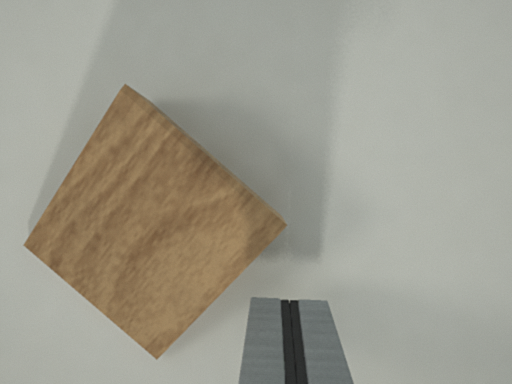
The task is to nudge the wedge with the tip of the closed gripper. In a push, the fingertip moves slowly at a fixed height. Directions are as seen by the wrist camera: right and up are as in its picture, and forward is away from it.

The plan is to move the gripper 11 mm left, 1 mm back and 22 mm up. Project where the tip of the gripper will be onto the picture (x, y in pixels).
(249, 248)

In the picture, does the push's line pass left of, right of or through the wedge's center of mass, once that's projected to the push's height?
Right of it

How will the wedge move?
It slides, and turns counterclockwise by about 15° (seen from above).

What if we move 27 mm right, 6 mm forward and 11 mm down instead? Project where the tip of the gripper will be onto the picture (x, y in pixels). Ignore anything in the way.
(374, 355)

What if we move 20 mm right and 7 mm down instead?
(356, 351)

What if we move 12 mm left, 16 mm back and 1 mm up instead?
(242, 343)
